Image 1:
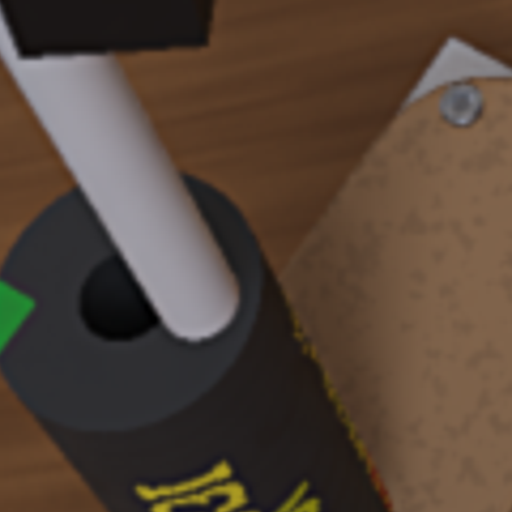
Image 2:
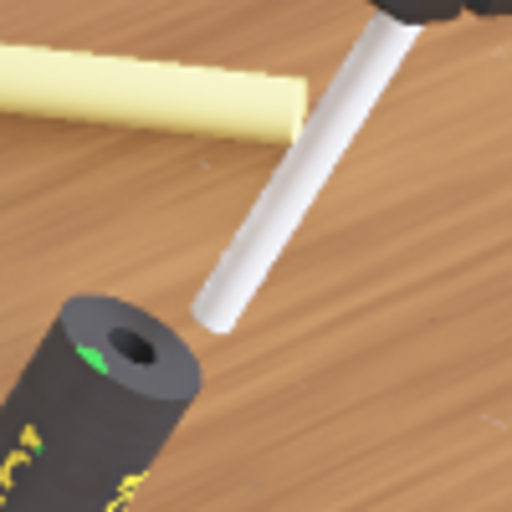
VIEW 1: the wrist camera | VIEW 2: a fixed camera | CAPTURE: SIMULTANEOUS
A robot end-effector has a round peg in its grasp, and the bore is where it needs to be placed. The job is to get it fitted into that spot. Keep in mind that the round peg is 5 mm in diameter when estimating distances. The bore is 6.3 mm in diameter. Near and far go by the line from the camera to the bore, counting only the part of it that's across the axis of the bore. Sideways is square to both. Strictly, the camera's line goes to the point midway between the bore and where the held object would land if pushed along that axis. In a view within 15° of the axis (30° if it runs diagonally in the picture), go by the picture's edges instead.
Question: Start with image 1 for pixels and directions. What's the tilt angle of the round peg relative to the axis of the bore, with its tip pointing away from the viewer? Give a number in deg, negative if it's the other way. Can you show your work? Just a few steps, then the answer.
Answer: If it were straight, the round peg would be seen about 25° from end-on
It's seen about 26° from end-on
Its back end leans 26 - 25 = 1° away from the viewer, so its tip points toward the viewer
Answer: -1
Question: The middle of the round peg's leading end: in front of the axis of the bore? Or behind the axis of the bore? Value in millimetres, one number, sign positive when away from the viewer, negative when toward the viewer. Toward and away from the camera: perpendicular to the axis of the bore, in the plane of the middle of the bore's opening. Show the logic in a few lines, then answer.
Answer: Image 1: tip at [199, 300], bore at [125, 295]
Image 2: tip at [210, 317], bore at [132, 346]
Let g be the gap along the axis, d the offset away from image 1's camera, and s the offset to the right in image 1
s ≈ 3.7 mm
In image 1 it looks -2.9 mm out along the axis: 0.44 g + 0.9 d - 0.02 s = -2.9
In image 2 it looks 7.4 mm out along the axis: 0.89 g - 0.06 d + 0.46 s = 7.4
Solving: g = 6.0 mm, d = -6.1 mm
Answer: -6.1
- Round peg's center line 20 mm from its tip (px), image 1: [124, 170]
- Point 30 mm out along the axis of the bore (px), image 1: [1, 101]
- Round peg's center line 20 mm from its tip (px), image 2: [297, 180]
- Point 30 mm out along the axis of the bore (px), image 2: [263, 140]
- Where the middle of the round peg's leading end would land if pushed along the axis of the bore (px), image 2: [184, 358]
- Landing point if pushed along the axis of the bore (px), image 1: [219, 334]
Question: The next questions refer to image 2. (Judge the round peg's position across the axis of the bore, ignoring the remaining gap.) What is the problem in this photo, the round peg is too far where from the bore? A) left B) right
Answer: B
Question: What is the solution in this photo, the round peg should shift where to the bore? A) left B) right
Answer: A
